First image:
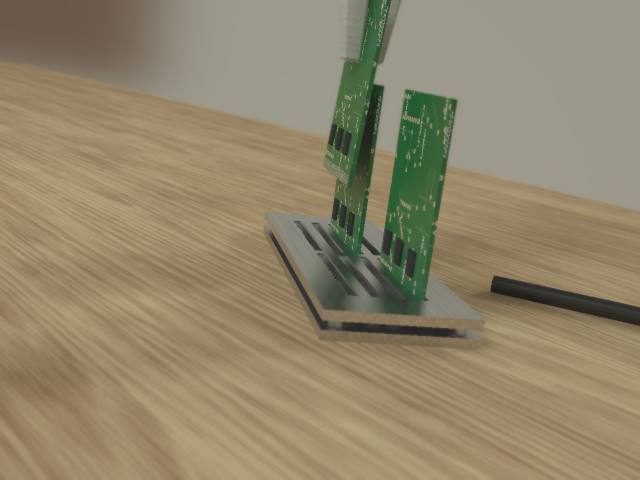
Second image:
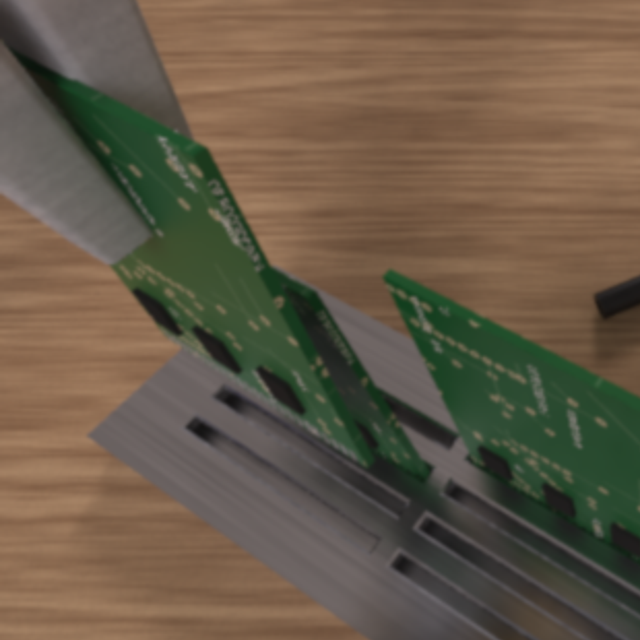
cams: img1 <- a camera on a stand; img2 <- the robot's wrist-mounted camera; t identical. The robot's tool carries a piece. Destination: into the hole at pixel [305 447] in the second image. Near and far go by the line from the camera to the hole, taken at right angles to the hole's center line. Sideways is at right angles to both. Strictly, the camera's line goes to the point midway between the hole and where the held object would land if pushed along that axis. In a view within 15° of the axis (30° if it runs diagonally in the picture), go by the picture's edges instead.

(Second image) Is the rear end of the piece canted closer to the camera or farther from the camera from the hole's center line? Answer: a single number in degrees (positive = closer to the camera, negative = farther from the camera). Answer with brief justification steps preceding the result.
If it were straight, the piece would be seen about 37° from end-on
It's seen about 38° from end-on
Its rear end leans 38 - 37 = 1° farther from the camera, so its bottom points closer to the camera
So: -1
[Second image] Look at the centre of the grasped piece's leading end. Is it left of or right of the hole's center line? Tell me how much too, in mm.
Right, 0.7 mm
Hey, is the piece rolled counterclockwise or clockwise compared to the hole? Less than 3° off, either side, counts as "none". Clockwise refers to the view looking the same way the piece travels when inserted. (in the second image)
none
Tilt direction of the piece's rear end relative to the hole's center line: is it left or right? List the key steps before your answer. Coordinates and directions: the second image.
Bottom at (265, 396)
50 mm back along its center line: (122, 187)
If it were straight, that would be at (93, 204)
The difference has a component of 34.1 px right
At about 9.63 px/mm, that's 34.1 / 9.63 = 3.5 mm
Its rear end leans asin(3.5 / 50) = 4° that way, so its bottom points left
So: Right
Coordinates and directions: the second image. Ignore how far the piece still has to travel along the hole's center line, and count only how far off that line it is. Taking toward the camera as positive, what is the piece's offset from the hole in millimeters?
2.8 mm
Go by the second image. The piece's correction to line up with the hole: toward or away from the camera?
Away
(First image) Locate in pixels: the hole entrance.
(326, 236)
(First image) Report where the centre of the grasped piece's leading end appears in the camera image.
(336, 176)
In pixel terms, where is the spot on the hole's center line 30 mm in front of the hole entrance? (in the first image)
(336, 161)
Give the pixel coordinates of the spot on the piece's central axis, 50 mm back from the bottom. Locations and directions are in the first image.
(363, 45)
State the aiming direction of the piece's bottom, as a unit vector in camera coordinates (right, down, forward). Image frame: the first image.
[-0.20, 0.96, 0.21]
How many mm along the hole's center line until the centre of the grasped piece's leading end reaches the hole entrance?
24.7 mm
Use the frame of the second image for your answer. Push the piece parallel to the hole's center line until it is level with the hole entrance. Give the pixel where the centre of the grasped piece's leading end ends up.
(316, 453)
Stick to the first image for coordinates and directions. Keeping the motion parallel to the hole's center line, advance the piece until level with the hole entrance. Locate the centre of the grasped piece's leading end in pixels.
(327, 238)
